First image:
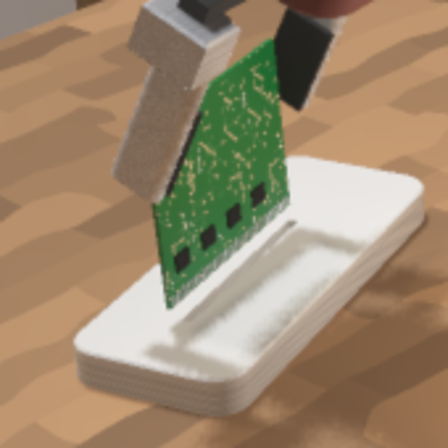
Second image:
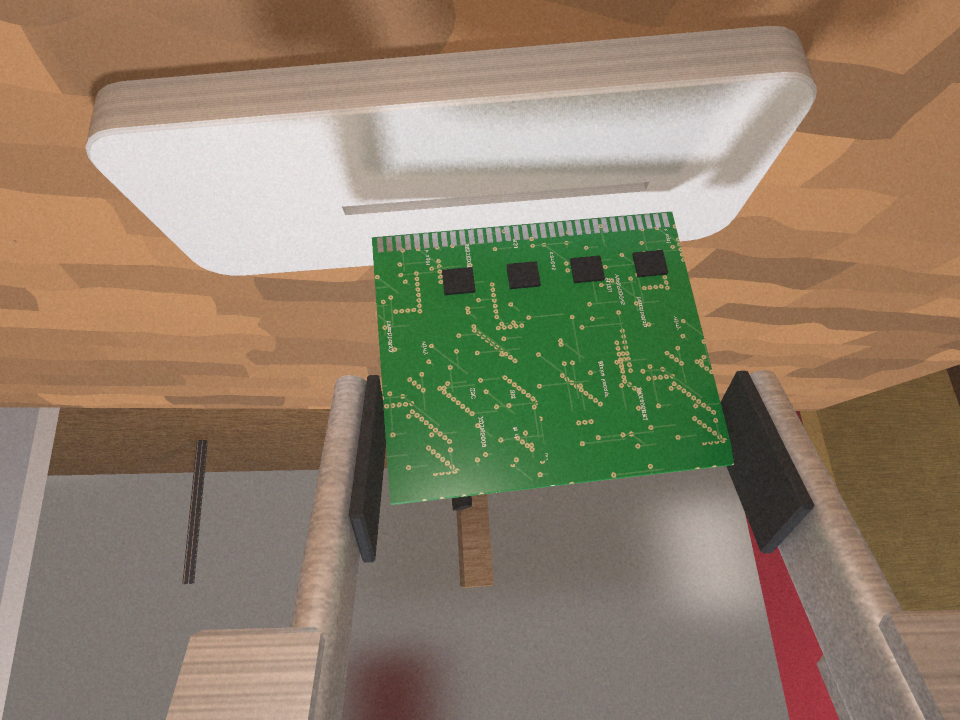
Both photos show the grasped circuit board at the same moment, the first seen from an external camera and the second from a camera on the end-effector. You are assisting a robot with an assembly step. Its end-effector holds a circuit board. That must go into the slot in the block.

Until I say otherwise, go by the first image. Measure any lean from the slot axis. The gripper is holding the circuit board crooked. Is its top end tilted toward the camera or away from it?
toward

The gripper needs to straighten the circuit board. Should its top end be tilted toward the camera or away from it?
away

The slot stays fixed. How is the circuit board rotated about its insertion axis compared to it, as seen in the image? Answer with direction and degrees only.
clockwise 4 degrees

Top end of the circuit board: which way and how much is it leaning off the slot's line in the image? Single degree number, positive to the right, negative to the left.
-3°

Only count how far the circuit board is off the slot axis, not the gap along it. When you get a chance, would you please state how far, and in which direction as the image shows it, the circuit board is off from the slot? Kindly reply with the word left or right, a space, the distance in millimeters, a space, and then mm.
left 3.2 mm

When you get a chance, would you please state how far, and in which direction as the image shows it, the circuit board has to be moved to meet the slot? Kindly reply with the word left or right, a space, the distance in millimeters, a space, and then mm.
right 3.2 mm

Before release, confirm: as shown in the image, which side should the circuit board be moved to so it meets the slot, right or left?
Right

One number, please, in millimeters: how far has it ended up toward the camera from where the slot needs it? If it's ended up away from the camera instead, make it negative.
+5.1 mm

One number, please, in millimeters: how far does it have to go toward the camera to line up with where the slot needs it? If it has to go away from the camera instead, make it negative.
-5.1 mm
